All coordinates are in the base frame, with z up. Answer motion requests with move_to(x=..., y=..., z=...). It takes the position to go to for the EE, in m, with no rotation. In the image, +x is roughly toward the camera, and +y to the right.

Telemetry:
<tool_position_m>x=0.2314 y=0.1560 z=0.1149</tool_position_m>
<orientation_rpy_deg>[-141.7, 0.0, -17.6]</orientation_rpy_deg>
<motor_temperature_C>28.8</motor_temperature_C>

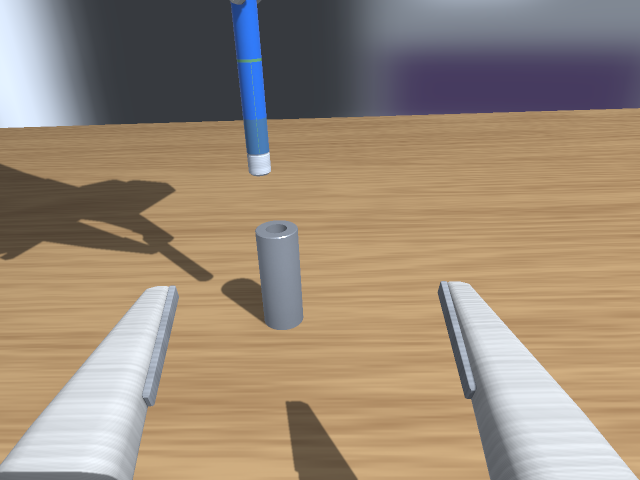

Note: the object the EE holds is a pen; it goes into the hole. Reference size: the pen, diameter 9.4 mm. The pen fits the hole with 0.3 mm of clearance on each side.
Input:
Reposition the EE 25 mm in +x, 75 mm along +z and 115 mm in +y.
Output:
move_to(x=0.2564, y=0.2710, z=0.1899)
